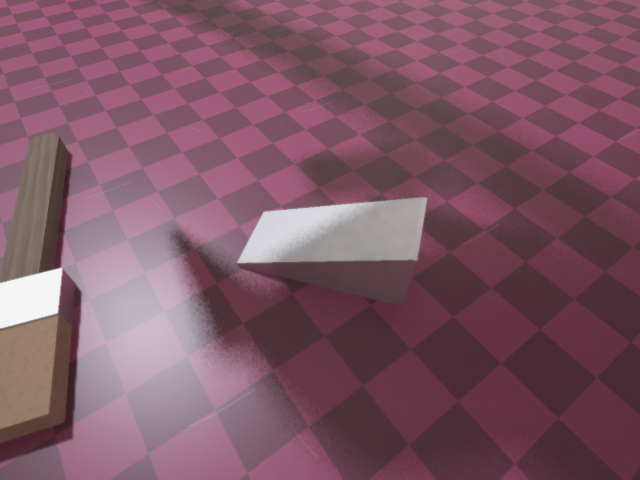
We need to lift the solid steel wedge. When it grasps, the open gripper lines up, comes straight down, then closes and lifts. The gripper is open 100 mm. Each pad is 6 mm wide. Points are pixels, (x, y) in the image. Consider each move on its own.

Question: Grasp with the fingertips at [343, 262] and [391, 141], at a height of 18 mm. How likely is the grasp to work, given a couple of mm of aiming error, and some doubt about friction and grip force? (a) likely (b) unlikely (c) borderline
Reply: b

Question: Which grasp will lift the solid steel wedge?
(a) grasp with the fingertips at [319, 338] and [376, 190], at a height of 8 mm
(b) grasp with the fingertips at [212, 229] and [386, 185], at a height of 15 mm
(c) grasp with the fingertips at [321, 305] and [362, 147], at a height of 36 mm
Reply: (a)

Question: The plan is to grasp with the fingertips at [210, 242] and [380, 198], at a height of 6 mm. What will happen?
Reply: It slips out of the fingers as they lift.
